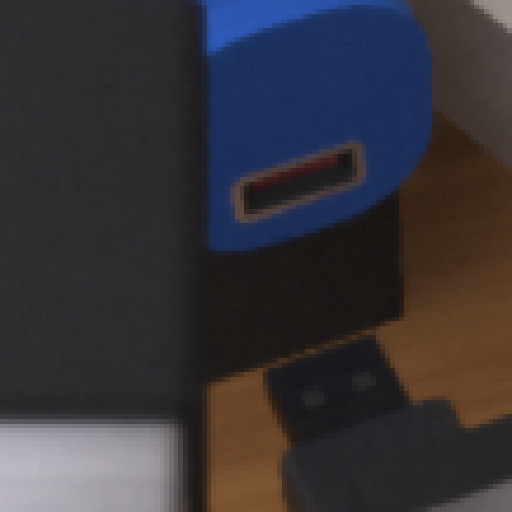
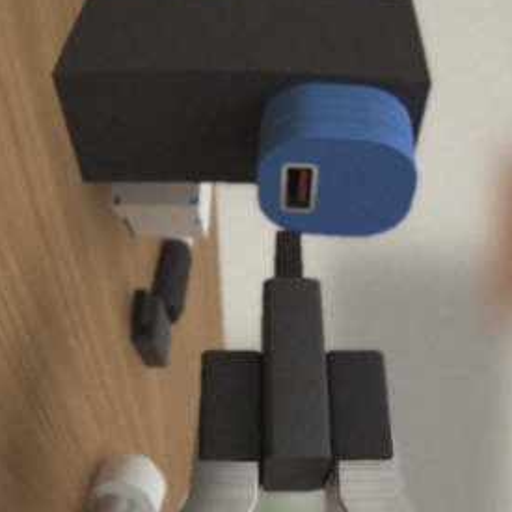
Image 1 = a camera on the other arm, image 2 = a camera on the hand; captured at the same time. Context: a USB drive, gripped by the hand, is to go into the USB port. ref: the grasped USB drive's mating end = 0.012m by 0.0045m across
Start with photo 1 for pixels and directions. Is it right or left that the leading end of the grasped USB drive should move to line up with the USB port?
Right
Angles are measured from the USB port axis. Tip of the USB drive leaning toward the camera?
No
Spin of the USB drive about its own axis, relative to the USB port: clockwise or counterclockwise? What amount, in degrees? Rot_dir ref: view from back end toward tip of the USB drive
1° clockwise
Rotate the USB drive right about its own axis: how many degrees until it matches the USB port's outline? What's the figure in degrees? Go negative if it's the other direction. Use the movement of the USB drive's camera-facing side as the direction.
-1
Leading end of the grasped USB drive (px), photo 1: [319, 364]
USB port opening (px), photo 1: [299, 182]
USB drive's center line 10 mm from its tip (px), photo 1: [357, 436]
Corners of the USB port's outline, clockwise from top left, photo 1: [241, 185], [354, 147], [356, 179], [244, 216]
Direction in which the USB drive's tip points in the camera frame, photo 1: [-0.34, -0.62, 0.71]
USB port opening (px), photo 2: [298, 188]
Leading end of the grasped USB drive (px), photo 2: [286, 250]
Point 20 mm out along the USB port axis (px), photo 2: [296, 264]
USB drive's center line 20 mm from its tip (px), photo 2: [290, 345]
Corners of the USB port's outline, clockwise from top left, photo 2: [287, 166], [313, 168], [309, 209], [285, 207]
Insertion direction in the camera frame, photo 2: [0.07, -0.88, 0.46]
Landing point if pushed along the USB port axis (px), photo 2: [289, 166]
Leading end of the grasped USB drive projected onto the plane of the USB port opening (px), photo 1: [244, 213]
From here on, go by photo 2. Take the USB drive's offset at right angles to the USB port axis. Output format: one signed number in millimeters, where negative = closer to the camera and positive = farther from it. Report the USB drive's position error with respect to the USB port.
-6
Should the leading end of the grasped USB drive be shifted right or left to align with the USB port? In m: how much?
0.002 m right
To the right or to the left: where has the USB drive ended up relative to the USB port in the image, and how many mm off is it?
To the left, 2 mm
